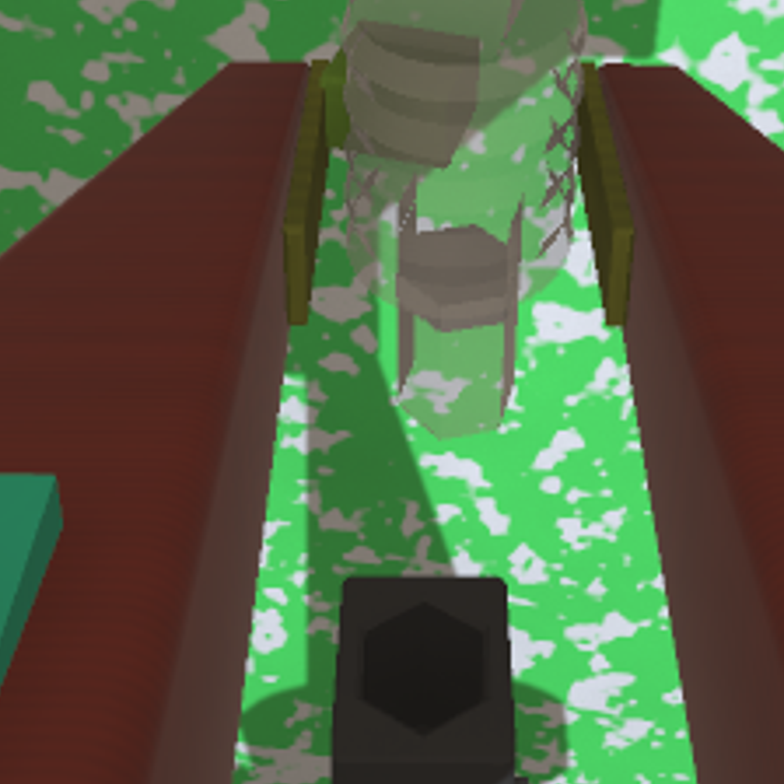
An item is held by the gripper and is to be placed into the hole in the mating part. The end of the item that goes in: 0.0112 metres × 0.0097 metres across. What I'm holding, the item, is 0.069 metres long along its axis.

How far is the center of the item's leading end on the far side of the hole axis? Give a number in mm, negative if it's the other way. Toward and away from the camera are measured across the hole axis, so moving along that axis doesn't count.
10.1
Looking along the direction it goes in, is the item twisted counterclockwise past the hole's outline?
No.
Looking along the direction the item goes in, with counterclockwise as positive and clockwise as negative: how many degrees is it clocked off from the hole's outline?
-17°
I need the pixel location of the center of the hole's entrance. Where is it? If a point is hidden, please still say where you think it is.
(423, 660)
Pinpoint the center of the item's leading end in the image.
(456, 396)
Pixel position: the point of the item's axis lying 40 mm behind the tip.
(465, 20)
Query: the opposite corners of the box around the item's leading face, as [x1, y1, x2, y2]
[402, 357, 509, 439]
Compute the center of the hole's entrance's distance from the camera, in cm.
13.7 cm
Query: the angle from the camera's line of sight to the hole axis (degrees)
34°
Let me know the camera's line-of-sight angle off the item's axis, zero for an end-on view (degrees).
44°
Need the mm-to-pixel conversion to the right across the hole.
10.8
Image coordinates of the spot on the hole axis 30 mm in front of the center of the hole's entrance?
(426, 423)
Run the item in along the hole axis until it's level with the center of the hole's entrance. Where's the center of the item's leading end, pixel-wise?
(452, 564)
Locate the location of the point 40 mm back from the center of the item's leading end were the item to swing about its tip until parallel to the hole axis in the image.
(465, 20)
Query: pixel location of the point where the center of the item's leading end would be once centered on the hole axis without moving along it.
(425, 486)
